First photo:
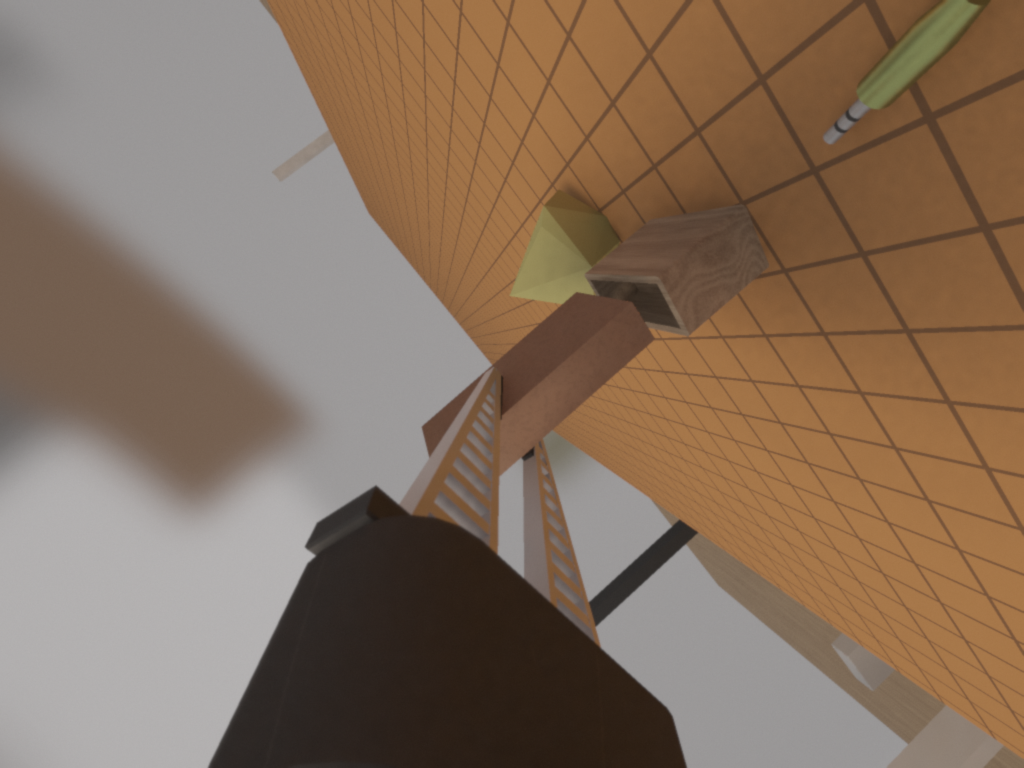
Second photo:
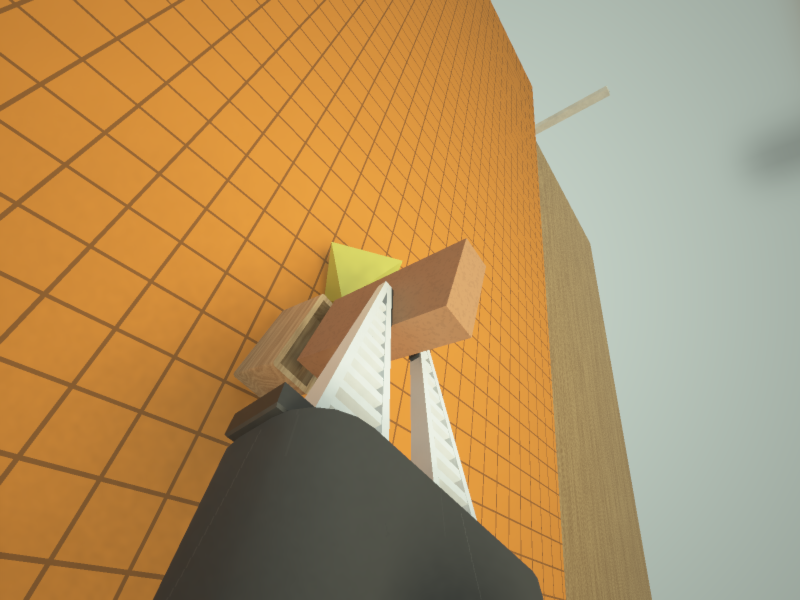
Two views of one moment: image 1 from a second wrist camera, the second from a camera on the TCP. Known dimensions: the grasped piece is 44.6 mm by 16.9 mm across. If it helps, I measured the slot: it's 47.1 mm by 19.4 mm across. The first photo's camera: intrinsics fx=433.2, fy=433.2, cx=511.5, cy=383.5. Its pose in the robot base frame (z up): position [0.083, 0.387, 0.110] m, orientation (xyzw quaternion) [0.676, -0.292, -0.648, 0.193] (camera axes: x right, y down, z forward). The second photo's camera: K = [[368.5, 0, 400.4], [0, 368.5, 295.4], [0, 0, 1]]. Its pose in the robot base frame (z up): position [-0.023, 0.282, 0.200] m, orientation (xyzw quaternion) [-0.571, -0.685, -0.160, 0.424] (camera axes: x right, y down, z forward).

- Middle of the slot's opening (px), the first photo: (630, 301)
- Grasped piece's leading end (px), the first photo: (612, 312)
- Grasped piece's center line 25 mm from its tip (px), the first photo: (564, 354)
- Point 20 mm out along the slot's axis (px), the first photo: (592, 333)
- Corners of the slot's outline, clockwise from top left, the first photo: (590, 279), (657, 283), (681, 328), (611, 315)
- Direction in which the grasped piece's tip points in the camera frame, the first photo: [0.75, -0.66, 0.04]
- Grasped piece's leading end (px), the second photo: (327, 338)
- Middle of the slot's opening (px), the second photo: (315, 340)
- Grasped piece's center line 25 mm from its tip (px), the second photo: (359, 325)
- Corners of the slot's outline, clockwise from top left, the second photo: (323, 300), (344, 322), (306, 386), (280, 362)
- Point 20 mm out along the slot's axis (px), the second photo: (339, 333)
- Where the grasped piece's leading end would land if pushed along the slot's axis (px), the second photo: (317, 341)
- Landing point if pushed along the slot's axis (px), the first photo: (628, 299)
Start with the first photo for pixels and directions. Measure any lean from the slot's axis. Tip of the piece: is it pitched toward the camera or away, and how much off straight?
Toward, 3°
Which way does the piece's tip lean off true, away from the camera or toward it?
Toward
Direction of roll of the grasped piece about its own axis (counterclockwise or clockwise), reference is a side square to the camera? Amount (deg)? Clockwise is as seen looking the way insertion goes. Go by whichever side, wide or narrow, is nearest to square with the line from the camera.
25 degrees clockwise
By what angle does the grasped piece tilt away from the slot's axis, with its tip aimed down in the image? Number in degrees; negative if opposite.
-1
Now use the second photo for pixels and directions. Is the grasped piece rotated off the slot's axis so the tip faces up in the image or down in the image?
Down
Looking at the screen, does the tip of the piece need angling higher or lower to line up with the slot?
Higher
